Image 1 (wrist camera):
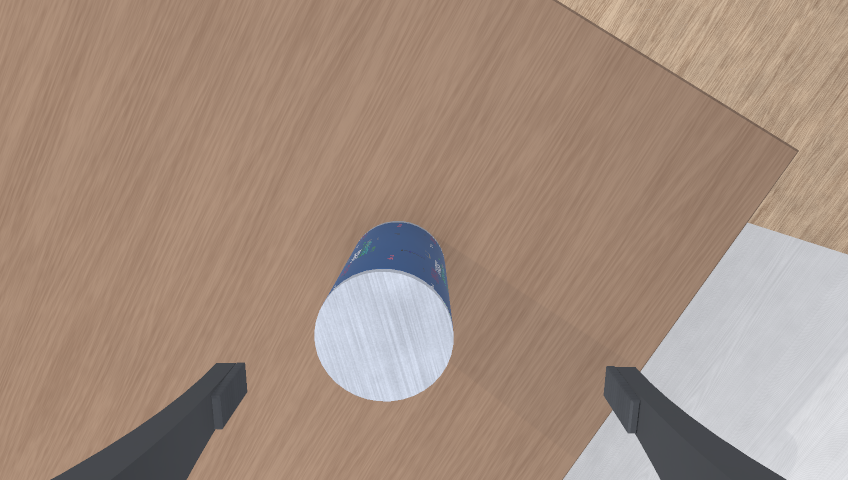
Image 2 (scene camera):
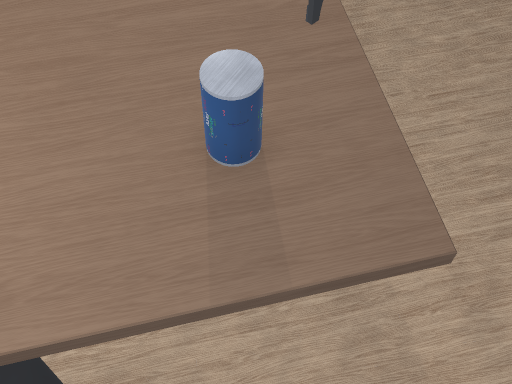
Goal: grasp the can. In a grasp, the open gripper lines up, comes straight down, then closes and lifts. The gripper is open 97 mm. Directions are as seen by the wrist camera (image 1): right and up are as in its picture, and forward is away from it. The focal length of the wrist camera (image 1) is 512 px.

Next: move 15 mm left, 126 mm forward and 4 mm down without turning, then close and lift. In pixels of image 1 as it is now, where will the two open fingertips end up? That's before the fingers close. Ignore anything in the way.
[303, 319] and [490, 321]

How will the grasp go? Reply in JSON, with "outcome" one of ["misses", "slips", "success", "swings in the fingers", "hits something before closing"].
{"outcome": "success"}
